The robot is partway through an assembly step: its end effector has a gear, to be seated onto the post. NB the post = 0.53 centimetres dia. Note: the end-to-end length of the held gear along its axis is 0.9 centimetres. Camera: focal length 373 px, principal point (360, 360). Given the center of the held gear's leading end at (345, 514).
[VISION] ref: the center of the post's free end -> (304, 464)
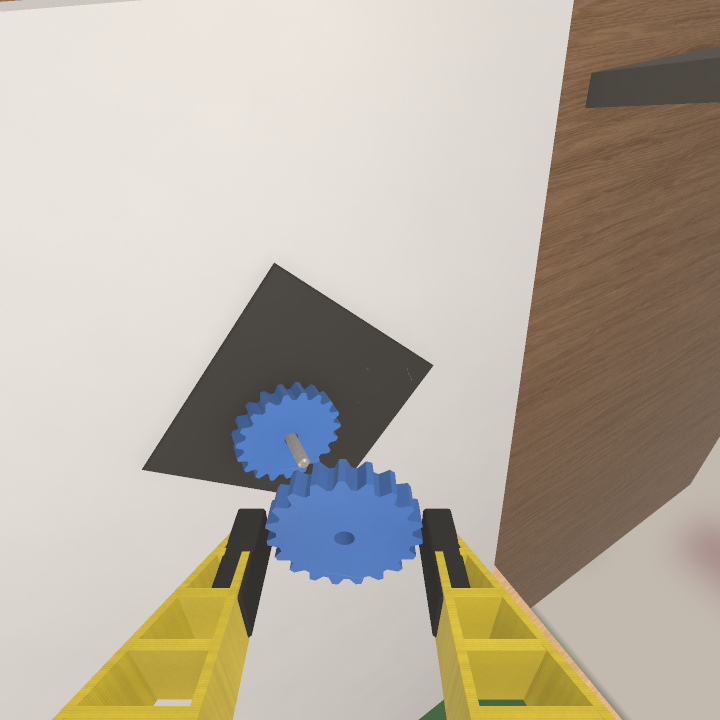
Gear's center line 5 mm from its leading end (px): (344, 527)
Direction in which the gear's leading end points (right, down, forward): [0.00, -0.48, 0.88]
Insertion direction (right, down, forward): [-0.46, -0.47, 0.75]
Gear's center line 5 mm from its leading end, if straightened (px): (351, 526)
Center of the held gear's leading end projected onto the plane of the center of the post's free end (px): (306, 444)
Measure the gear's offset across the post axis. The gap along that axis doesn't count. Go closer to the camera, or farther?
Farther.
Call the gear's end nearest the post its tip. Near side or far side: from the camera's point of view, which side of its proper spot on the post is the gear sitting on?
Near side
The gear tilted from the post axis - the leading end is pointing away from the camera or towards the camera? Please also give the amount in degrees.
Away, 11°
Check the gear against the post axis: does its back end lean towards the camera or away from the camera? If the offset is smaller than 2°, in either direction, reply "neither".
Towards
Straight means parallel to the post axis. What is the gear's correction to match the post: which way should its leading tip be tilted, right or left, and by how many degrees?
Left, 25 degrees
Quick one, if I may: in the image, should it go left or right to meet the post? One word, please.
left
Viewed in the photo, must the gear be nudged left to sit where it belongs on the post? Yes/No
Yes
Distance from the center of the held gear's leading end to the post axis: 11.3 mm
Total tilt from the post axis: 27°
